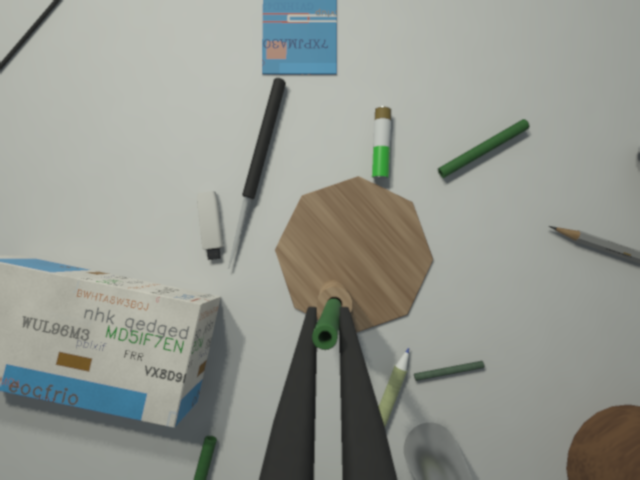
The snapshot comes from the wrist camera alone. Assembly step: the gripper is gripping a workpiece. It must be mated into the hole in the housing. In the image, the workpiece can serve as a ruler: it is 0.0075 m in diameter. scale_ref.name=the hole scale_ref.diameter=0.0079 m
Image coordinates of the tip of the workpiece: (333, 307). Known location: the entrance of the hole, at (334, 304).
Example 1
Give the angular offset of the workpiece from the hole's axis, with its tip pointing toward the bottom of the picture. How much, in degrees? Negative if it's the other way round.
-0.4
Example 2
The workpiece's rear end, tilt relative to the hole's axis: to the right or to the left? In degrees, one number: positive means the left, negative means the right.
2.9
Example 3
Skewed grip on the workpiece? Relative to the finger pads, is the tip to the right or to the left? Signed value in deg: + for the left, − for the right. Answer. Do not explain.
-2.9
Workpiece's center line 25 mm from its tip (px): (330, 316)
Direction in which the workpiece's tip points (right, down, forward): [0.05, 0.06, 1.00]
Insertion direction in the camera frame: [0.00, 0.07, 1.00]
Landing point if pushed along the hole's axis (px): (332, 304)
